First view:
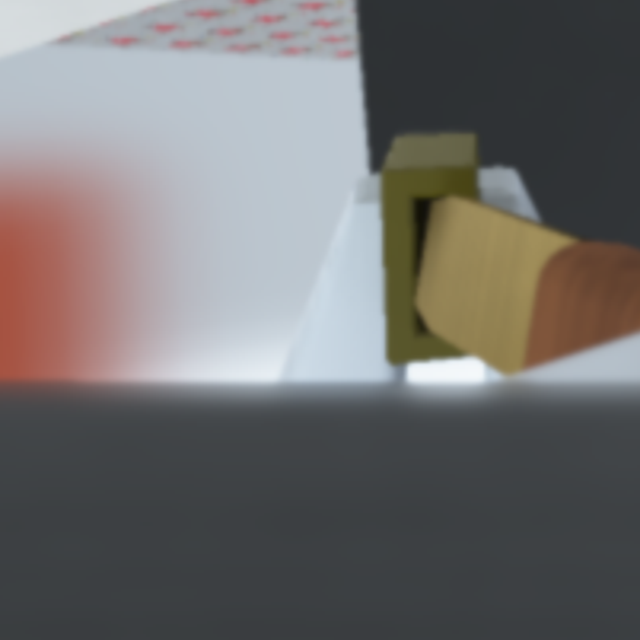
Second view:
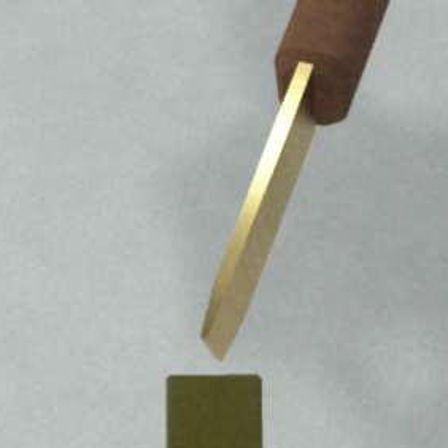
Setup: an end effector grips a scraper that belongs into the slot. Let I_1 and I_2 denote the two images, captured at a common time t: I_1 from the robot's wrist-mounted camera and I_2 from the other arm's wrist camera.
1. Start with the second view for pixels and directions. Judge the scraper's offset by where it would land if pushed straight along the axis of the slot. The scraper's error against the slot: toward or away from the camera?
Away
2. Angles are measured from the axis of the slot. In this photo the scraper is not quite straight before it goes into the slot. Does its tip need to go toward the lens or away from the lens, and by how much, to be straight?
Away from the lens, 3°
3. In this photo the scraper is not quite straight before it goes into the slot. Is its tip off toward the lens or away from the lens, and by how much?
Toward the lens, 3°
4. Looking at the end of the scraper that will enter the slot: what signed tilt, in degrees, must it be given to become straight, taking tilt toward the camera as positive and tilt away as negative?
-3°
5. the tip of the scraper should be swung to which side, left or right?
right
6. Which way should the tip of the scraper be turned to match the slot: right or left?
Right
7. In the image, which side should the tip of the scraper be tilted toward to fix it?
Right
